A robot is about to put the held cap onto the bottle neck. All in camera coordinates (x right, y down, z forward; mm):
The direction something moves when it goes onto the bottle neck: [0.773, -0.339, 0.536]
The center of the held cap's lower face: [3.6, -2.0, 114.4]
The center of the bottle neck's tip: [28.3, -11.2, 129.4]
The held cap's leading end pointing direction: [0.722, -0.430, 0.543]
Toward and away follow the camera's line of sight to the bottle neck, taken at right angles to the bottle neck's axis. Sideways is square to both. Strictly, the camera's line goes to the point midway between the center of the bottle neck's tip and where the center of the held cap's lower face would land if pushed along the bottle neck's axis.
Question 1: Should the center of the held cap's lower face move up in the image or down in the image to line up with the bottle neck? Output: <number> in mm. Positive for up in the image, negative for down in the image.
-2
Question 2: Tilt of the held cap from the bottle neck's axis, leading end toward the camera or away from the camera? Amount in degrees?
away, 1°
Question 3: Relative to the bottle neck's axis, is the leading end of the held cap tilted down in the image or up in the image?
up
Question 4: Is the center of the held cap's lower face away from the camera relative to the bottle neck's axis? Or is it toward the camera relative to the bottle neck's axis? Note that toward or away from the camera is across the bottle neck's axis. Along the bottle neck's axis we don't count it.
away
